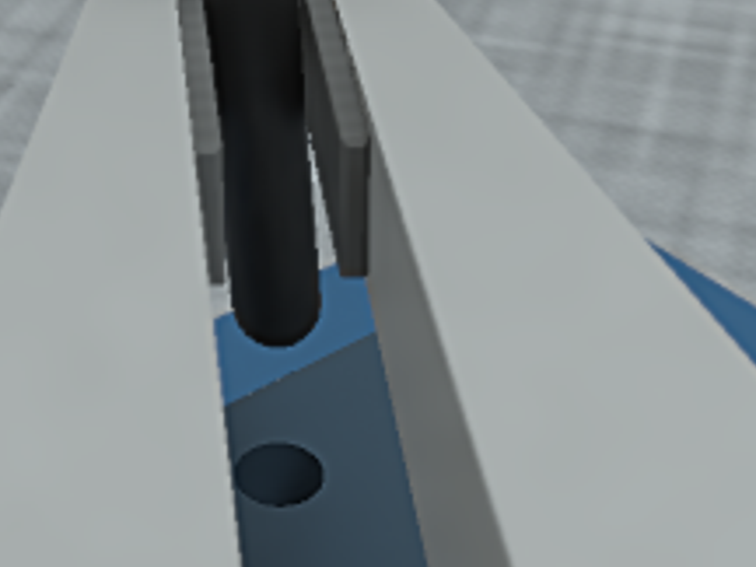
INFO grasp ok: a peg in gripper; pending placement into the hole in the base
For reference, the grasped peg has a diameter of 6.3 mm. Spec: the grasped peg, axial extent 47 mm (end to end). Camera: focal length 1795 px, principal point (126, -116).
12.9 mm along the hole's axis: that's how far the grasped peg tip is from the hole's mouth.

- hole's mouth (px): (279, 474)
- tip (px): (279, 337)
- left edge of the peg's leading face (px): (259, 338)
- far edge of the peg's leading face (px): (279, 324)
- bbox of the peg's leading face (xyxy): [259, 324, 300, 350]
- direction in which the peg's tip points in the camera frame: [0.11, 0.90, 0.41]
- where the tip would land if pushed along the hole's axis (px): (281, 480)
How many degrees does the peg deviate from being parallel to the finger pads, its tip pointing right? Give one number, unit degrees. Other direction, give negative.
+3.6
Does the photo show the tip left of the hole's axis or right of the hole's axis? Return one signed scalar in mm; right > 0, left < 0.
+0.2
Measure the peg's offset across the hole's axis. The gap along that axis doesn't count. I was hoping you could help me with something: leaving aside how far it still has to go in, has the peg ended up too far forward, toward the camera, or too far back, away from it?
forward
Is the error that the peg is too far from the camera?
No
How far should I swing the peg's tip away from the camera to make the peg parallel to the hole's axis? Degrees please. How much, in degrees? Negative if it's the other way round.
-0.6
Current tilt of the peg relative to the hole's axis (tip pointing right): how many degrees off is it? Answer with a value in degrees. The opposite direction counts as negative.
+3.6
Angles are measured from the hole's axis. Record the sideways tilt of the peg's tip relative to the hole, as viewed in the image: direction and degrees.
Right, 3.6°
